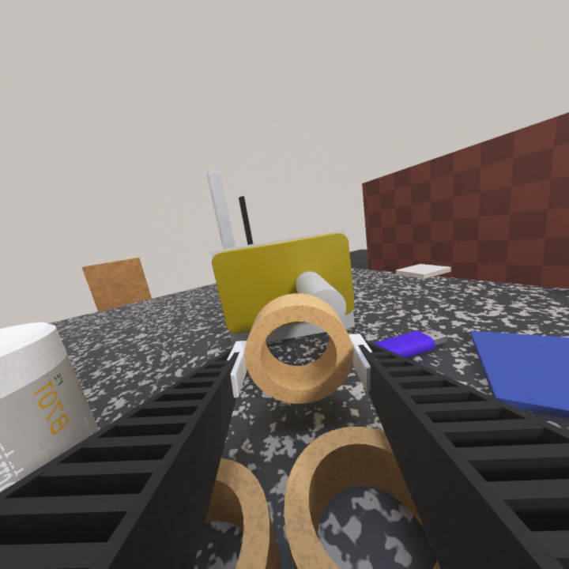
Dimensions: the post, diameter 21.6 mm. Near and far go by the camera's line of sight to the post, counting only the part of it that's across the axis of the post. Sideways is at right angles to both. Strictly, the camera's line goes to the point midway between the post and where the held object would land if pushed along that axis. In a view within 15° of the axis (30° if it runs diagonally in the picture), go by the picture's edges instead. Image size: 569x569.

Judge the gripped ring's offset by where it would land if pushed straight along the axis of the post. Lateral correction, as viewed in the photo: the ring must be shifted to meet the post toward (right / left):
Right
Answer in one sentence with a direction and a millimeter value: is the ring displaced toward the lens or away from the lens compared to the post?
It is displaced 3.1 mm away from the lens.
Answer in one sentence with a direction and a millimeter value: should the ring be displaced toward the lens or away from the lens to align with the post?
It should be displaced 3.1 mm toward the lens.
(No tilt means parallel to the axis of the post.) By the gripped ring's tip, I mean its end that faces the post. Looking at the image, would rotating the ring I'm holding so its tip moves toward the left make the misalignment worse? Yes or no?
No
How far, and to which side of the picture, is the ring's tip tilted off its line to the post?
4° to the right
